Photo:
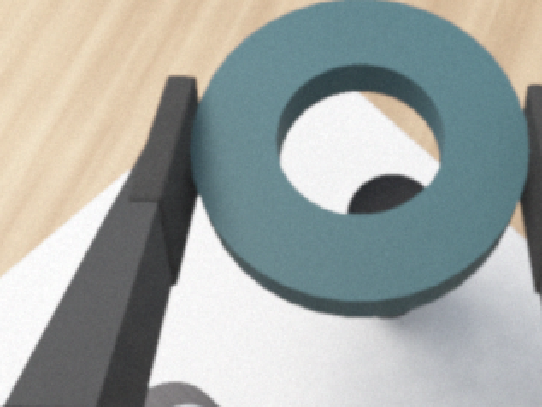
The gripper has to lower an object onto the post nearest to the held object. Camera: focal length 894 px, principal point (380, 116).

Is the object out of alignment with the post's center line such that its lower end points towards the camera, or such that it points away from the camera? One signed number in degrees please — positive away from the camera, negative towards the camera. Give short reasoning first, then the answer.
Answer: Lower end at (360, 161)
10 mm back along its center line: (360, 136)
If it were straight, that would be at (360, 138)
The difference has a component of 2.2 px away from the camera
At about 5.29 px/mm, that's 2.2 / 5.29 = 0.4 mm
Its upper end leans asin(0.4 / 10) = 2° that way, so its lower end points towards the camera
Answer: -2

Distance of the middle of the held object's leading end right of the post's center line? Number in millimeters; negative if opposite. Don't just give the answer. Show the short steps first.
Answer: Lower end at (360, 161), post at (392, 217)
Gap along the axis ≈ 30.3 mm
Pushed straight on, it lands at (360, 216)
Its miss has a component of 32.1 px left
Scale that way ≈ 4.69 px/mm
Offset = 32.1 / 4.69 = 6.8 mm
Answer: -6.8

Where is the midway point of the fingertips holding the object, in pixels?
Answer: (361, 123)

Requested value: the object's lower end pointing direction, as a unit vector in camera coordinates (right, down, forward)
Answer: [-0.02, 0.47, 0.88]

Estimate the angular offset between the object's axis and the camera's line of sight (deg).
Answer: 25°

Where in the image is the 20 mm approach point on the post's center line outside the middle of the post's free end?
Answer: (396, 182)

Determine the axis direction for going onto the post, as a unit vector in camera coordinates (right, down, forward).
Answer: [-0.02, 0.43, 0.90]
